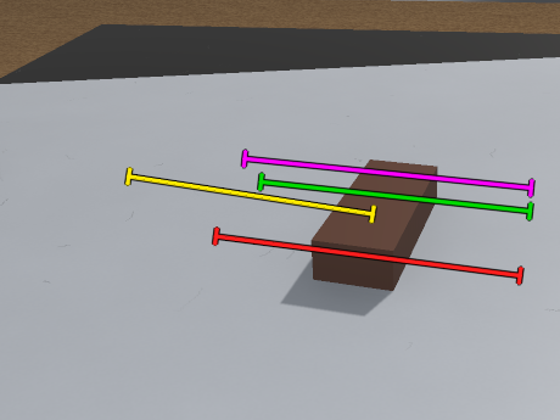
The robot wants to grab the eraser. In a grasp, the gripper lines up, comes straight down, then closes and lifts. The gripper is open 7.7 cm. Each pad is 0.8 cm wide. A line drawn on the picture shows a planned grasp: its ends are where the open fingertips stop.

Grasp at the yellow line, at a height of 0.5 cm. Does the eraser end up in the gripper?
No
